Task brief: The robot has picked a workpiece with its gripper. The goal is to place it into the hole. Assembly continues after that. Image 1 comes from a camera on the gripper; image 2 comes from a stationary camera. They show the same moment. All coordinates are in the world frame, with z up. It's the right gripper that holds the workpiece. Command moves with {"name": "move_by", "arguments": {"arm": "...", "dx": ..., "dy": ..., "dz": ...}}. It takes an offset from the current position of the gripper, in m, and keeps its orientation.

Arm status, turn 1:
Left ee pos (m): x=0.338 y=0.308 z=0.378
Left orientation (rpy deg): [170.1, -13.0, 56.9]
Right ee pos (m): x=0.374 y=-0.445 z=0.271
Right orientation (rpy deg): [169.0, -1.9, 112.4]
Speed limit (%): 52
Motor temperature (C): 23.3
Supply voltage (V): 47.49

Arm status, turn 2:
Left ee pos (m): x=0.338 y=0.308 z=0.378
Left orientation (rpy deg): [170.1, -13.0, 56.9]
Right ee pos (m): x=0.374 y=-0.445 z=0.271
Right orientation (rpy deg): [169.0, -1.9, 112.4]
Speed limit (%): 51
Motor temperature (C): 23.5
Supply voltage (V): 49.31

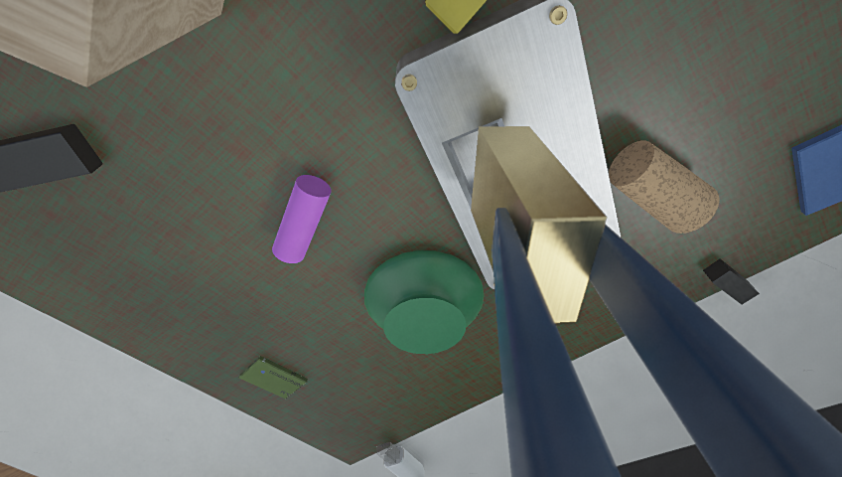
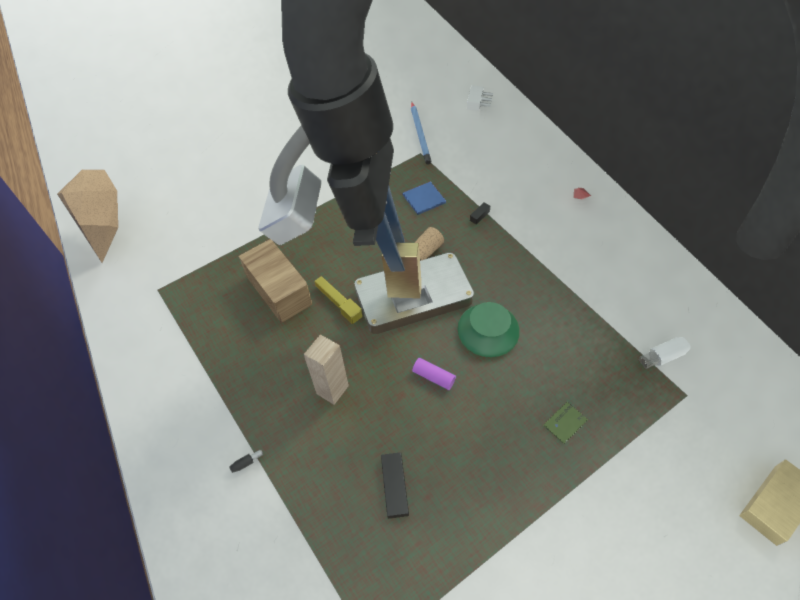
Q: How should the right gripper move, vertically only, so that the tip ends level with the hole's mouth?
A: {"name": "move_by", "arguments": {"arm": "right", "dx": 0.000, "dy": 0.000, "dz": -0.010}}
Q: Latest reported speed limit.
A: 51%
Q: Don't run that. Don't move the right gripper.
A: {"name": "move_by", "arguments": {"arm": "right", "dx": 0.000, "dy": 0.000, "dz": 0.000}}
